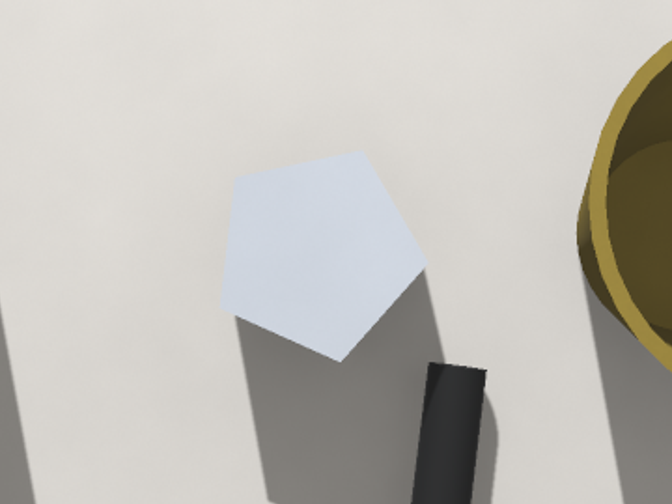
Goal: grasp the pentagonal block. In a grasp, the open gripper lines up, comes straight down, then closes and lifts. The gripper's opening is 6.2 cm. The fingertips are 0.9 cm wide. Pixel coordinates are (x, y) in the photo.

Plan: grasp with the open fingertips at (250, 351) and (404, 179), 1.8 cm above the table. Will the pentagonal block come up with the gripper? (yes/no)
yes
